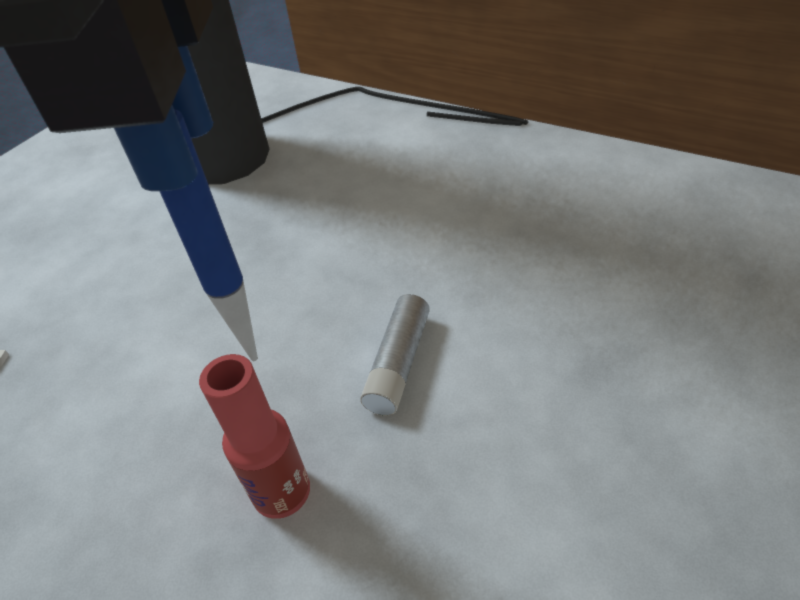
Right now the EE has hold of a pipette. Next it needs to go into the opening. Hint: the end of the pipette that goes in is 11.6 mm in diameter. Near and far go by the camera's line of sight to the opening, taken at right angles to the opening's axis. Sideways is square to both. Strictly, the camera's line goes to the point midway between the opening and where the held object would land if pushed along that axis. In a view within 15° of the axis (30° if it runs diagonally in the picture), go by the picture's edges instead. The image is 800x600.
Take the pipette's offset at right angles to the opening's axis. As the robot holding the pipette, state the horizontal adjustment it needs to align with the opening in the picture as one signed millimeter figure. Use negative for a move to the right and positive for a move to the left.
+11 mm

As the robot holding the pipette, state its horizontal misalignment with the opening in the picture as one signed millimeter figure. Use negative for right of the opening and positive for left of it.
-11 mm

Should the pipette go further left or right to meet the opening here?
left
